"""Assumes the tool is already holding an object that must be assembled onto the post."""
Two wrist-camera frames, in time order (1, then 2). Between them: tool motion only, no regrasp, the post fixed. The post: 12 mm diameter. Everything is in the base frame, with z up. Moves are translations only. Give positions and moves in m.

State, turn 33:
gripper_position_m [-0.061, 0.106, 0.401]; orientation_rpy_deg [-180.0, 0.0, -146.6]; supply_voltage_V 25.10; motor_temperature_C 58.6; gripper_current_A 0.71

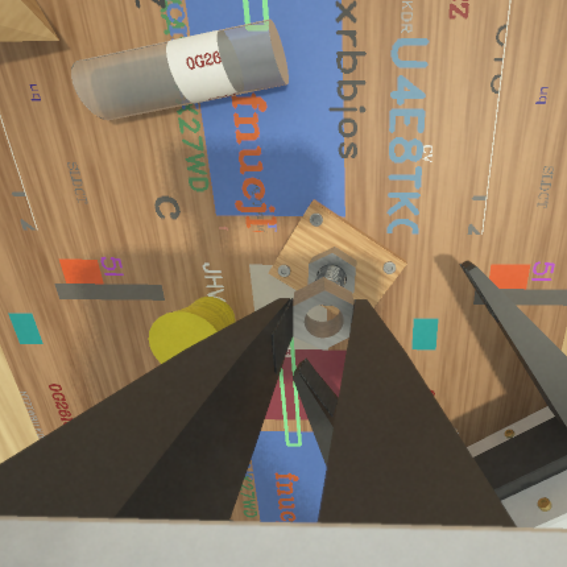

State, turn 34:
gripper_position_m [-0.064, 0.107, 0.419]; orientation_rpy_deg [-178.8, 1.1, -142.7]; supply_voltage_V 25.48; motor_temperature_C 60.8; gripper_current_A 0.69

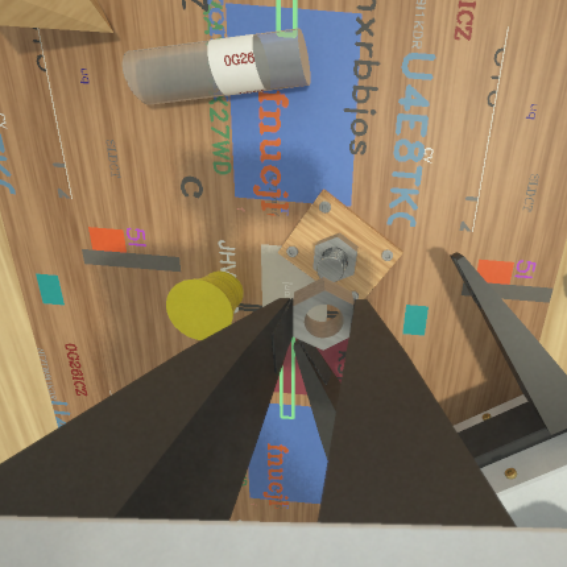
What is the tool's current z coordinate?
0.419 m
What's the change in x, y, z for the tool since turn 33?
[-0.003, 0.001, 0.018]
